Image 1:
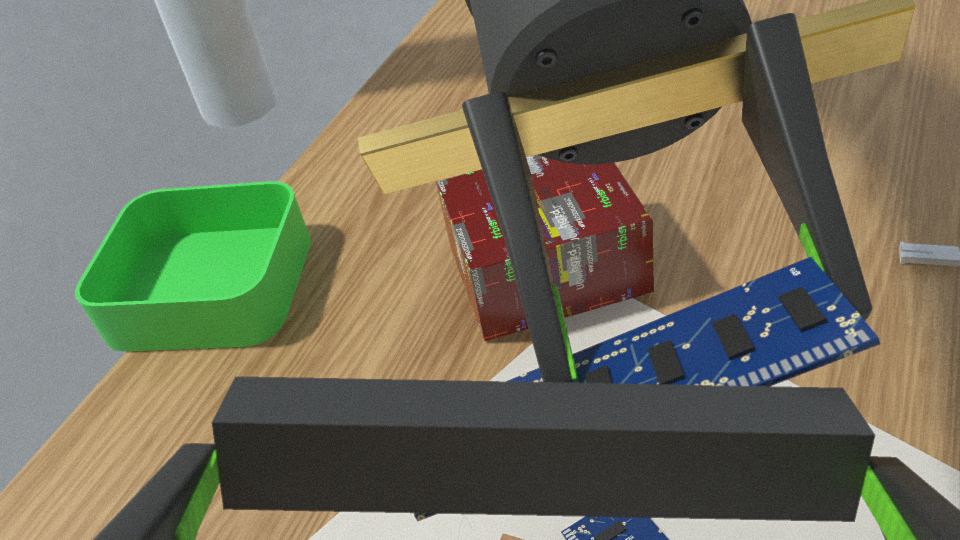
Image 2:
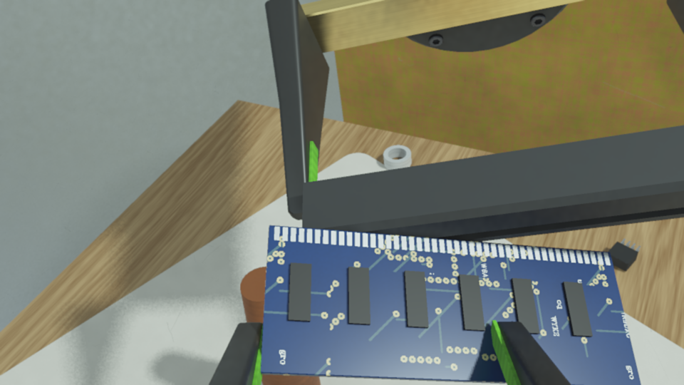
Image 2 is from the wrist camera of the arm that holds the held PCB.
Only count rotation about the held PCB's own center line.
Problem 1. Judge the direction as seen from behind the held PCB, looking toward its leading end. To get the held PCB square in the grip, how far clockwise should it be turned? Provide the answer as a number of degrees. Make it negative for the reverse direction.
-11
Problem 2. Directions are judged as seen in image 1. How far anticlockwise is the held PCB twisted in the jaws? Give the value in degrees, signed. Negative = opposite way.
11
